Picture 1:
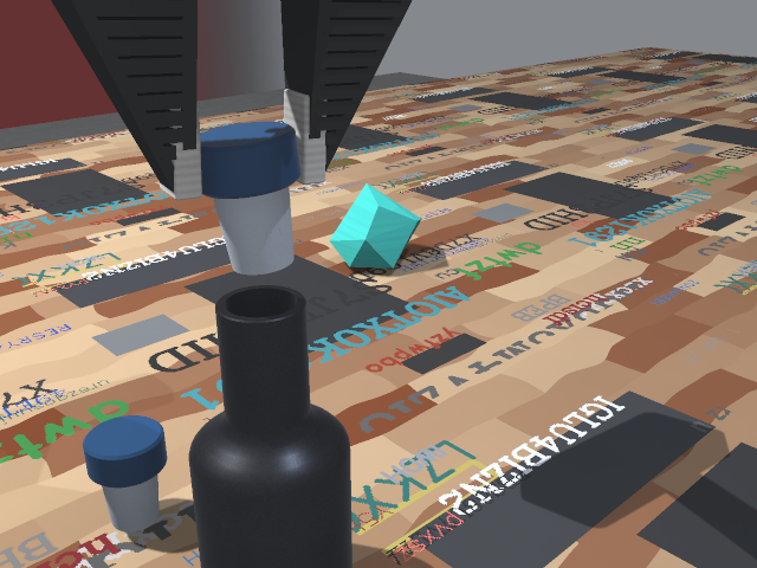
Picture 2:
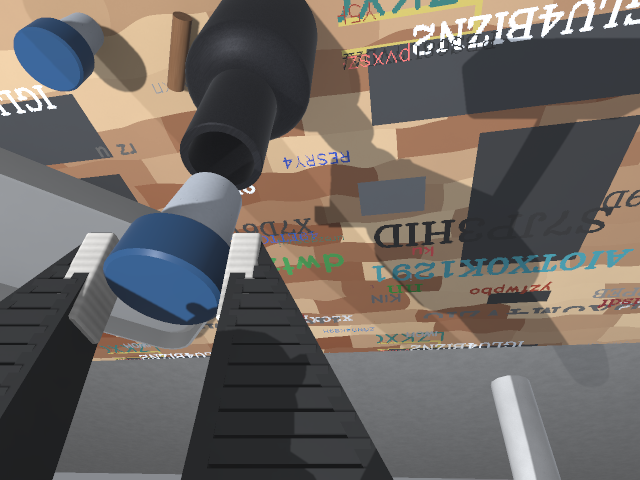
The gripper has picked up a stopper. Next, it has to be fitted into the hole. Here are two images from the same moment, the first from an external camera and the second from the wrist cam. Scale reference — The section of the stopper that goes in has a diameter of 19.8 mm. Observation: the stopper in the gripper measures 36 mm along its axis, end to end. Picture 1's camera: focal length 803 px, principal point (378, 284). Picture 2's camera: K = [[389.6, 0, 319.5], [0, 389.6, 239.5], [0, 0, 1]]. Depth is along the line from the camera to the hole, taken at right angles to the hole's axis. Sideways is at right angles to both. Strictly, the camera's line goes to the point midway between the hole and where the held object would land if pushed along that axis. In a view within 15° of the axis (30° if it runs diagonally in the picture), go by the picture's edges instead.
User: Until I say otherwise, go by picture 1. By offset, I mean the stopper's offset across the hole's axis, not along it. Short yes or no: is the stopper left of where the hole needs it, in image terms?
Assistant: No
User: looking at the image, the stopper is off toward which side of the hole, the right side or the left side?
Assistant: the right side
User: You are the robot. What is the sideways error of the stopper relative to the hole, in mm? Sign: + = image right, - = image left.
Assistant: +1.4 mm
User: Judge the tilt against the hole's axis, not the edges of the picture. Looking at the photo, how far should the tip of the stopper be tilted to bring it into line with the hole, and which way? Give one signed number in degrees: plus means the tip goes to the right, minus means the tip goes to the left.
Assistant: -6°
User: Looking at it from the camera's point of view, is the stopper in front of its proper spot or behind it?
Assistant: front
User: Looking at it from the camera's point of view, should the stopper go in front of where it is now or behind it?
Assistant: behind
